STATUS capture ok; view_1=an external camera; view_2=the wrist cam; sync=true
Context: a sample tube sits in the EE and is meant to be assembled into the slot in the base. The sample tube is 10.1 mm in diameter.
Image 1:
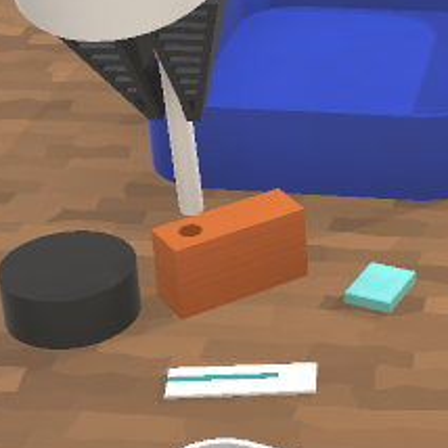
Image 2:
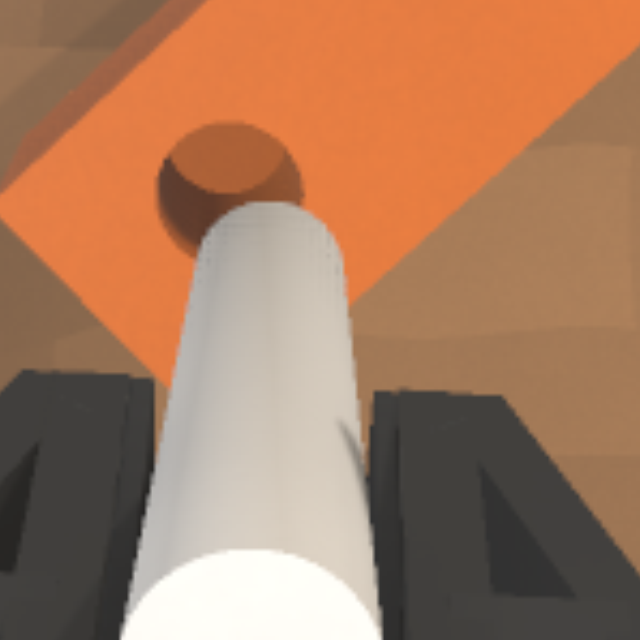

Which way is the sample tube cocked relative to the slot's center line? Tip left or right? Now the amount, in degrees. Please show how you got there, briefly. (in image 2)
Tip at (270, 272)
50 mm back along its center line: (259, 496)
If it were straight, that would be at (300, 490)
The difference has a component of 40.5 px left
At about 21.37 px/mm, that's 40.5 / 21.37 = 1.9 mm
Its rear end leans asin(1.9 / 50) = 2° that way, so its tip points right
Answer: Right, 2 degrees

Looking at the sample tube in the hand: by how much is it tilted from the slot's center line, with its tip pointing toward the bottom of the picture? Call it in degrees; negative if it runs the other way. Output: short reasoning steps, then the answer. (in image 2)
Tip at (270, 272)
50 mm back along its center line: (259, 496)
If it were straight, that would be at (300, 490)
The difference has a component of 4.4 px toward the bottom of the picture
At about 20.34 px/mm, that's 4.4 / 20.34 = 0.2 mm
Its rear end leans asin(0.2 / 50) = 0° that way
Answer: 0

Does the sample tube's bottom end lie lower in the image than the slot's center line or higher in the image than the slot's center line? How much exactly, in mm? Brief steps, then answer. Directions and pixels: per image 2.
Tip at (270, 272), slot at (230, 196)
Gap along the axis ≈ 11.7 mm
Pushed straight in, it lands at (265, 239)
Its miss has a component of 43.6 px toward the bottom of the picture
Scale that way ≈ 13.68 px/mm
Offset = 43.6 / 13.68 = 3.2 mm
Answer: Lower, 3.2 mm
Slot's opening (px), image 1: (190, 230)
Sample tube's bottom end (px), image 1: (192, 210)
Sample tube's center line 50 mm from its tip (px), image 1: (177, 103)
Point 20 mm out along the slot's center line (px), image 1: (186, 189)
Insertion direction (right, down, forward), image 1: [0.01, 0.89, 0.46]
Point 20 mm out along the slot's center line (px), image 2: (233, 250)
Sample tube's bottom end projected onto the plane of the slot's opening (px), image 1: (194, 234)
